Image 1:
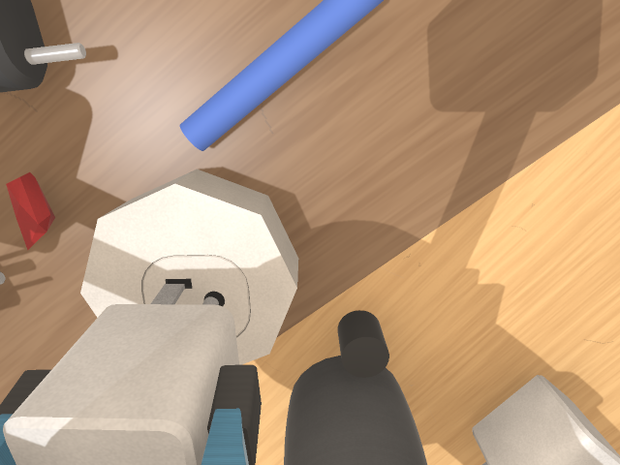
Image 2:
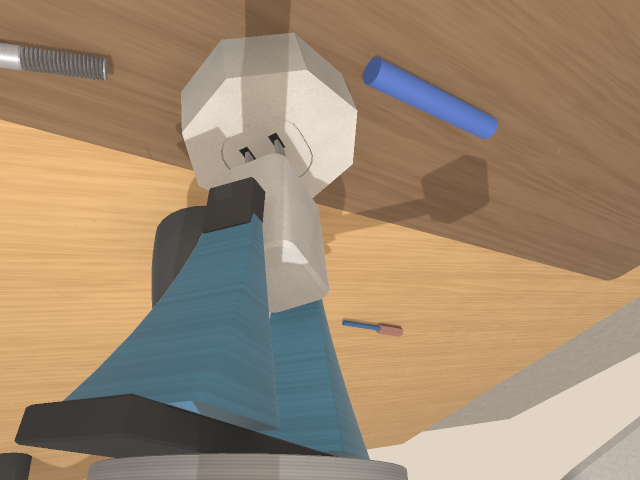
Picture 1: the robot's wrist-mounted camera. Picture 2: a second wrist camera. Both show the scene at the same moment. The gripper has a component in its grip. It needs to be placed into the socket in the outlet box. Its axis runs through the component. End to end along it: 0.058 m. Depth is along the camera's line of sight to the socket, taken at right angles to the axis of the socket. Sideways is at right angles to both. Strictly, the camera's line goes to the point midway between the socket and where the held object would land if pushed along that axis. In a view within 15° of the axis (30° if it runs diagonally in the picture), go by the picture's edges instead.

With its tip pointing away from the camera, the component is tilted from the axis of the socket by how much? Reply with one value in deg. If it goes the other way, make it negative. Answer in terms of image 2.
1
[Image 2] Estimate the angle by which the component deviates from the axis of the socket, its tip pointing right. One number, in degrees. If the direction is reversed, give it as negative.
6
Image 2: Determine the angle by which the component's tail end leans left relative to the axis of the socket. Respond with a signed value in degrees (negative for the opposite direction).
6
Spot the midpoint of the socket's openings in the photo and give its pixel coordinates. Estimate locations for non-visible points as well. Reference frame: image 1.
(196, 301)
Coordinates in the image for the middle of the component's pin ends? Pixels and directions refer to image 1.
(194, 302)
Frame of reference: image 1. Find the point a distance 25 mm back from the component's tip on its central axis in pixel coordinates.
(165, 354)
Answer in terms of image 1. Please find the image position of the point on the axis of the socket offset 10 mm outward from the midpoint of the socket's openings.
(188, 316)
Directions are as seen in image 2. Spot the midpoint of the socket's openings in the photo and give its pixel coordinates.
(268, 157)
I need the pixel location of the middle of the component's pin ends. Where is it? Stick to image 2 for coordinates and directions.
(271, 160)
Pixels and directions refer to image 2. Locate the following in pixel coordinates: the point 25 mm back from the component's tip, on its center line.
(273, 206)
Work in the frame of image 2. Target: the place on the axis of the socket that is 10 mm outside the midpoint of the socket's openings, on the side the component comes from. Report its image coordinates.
(272, 174)
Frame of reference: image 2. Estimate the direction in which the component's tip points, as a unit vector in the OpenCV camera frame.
[-0.10, -0.78, 0.62]
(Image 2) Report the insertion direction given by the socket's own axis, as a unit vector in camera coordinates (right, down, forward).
[-0.20, -0.78, 0.59]
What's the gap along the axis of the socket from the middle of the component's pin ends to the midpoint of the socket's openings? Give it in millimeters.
2.4 mm
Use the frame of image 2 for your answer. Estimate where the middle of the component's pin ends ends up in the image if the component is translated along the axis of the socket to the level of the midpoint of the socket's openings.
(270, 156)
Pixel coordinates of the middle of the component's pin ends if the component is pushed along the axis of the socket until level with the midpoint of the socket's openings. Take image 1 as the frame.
(195, 298)
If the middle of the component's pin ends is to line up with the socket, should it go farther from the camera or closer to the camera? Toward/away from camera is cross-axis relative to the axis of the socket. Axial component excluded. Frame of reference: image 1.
farther
